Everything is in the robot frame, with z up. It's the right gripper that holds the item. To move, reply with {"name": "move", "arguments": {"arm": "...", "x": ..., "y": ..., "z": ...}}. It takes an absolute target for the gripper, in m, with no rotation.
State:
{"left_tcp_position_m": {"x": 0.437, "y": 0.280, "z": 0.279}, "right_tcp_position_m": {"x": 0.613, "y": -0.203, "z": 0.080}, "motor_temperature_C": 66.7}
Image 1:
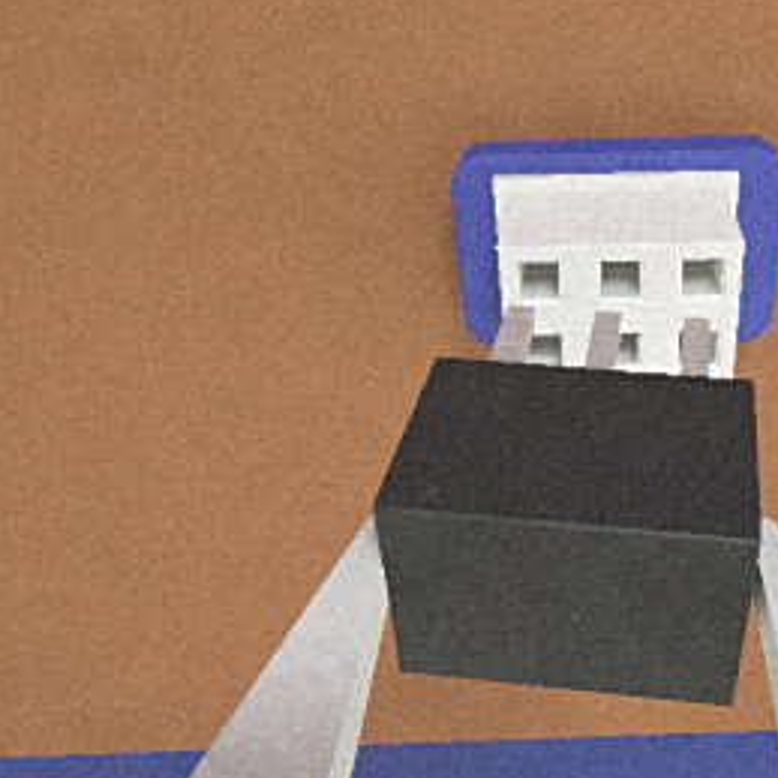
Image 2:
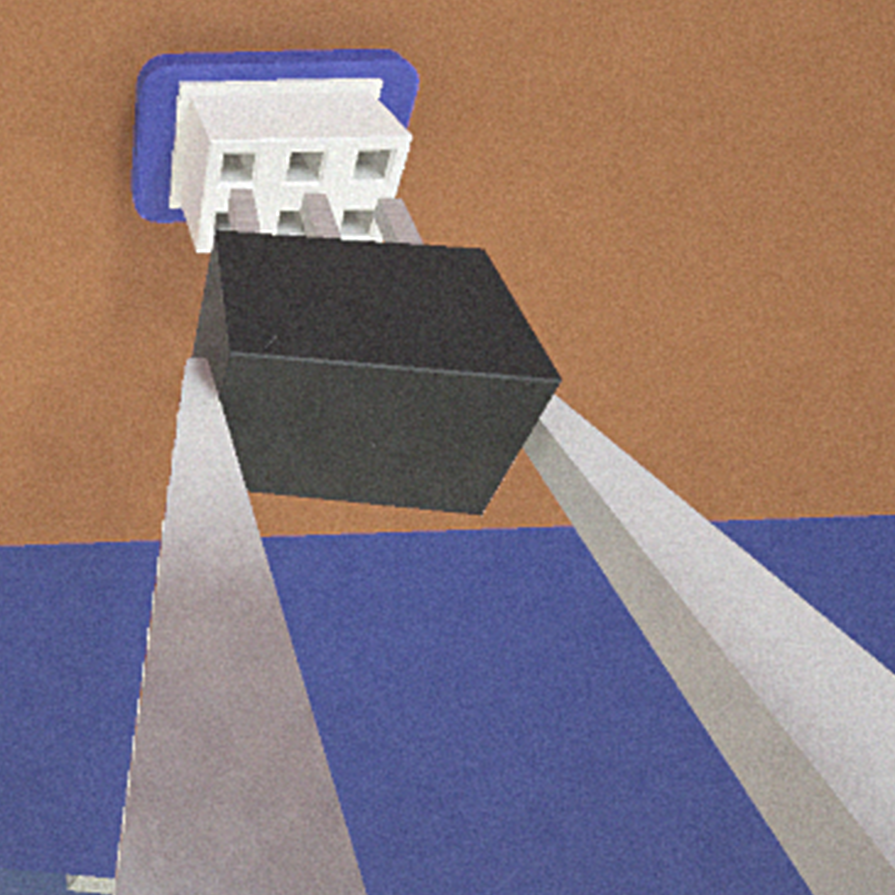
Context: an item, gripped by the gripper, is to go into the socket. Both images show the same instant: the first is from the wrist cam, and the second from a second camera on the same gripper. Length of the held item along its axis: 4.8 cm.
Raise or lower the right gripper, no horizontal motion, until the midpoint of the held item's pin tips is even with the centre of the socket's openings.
{"name": "move", "arguments": {"arm": "right", "x": 0.613, "y": -0.203, "z": 0.068}}
